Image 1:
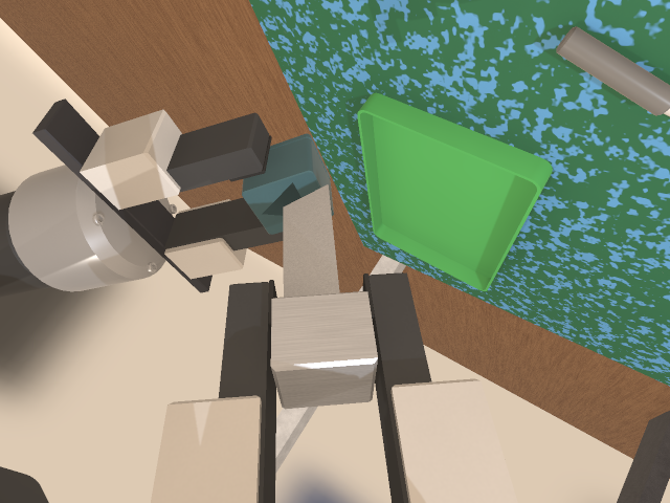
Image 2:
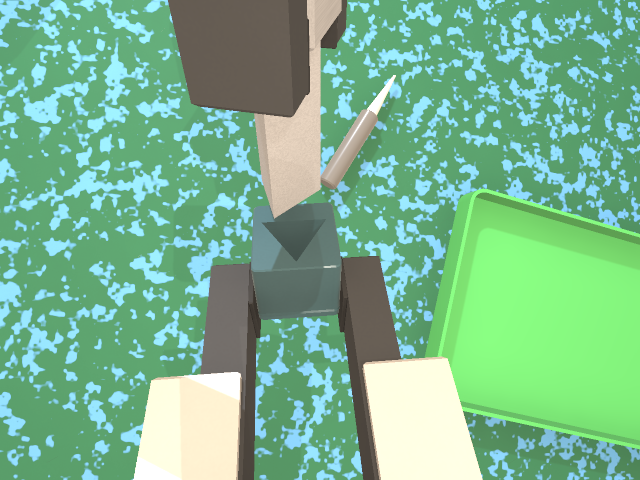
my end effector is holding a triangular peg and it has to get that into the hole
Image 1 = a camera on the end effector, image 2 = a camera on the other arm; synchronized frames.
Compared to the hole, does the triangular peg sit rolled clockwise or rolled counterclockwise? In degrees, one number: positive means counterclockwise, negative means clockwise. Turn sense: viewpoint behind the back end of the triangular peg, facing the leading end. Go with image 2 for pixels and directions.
-19
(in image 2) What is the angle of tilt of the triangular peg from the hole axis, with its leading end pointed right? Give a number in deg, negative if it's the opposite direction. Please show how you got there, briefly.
Leading end at (285, 195)
20 mm back along its center line: (281, 137)
If it were straight, that would be at (281, 138)
The difference has a component of 0.0 px left
At about 3.64 px/mm, that's 0.0 / 3.64 = 0.0 mm
Its back end leans asin(0.0 / 20) = 0° that way
Answer: 0
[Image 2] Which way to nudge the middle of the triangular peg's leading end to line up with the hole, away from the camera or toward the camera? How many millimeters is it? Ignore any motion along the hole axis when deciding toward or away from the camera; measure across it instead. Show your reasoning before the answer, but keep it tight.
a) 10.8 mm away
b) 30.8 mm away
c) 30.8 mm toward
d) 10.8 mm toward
Image 2: leading end at (285, 195), hole at (294, 233)
Image 1: leading end at (313, 205), hole at (289, 205)
Let g be the gap along the axis, d the offset away from image 2's camera, and s the offset to the right in image 2
s ≈ -2.0 mm
In image 2 it looks 11.9 mm out along the axis: 0.73 g + 0.68 d + 0.01 s = 11.9
In image 1 it looks -0.1 mm out along the axis: 0.69 g - 0.29 d + 0.66 s = -0.1
Solving: g = 6.3 mm, d = 10.8 mm
Answer: d
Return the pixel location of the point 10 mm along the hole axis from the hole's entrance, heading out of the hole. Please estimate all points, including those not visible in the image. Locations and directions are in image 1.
(289, 224)
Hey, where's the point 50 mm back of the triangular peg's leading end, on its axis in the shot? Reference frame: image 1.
(321, 322)
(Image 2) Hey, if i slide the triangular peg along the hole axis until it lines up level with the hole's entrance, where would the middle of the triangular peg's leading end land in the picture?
(286, 211)
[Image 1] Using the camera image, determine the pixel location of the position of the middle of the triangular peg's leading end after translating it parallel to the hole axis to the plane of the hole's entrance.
(312, 193)
